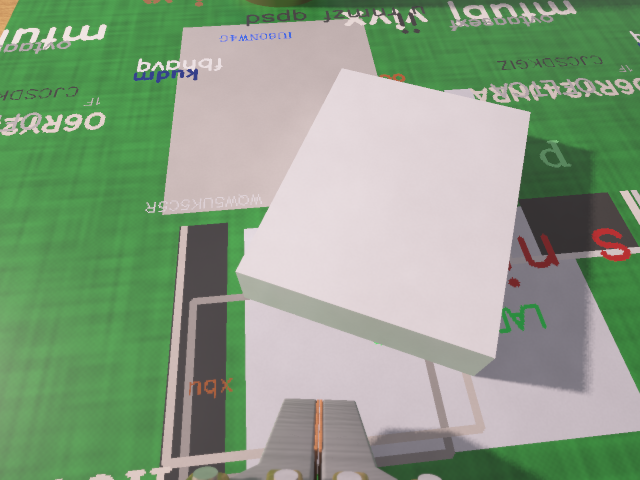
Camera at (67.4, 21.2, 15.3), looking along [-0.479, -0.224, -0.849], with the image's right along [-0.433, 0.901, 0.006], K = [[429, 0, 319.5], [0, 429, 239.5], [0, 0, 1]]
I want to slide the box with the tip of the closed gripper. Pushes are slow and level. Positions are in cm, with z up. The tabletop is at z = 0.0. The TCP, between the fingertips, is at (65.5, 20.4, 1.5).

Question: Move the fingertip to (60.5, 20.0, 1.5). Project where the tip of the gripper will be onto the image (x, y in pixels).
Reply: (369, 284)

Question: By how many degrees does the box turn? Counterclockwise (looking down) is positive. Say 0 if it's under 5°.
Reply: 0
